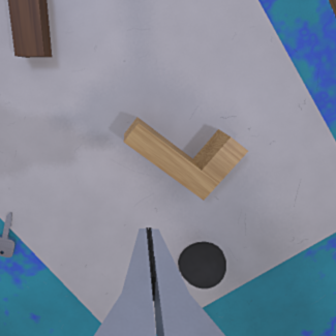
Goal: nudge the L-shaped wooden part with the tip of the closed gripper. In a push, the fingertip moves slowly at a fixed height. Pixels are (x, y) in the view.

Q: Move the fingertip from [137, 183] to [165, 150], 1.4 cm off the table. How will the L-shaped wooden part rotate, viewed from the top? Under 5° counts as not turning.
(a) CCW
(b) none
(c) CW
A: c
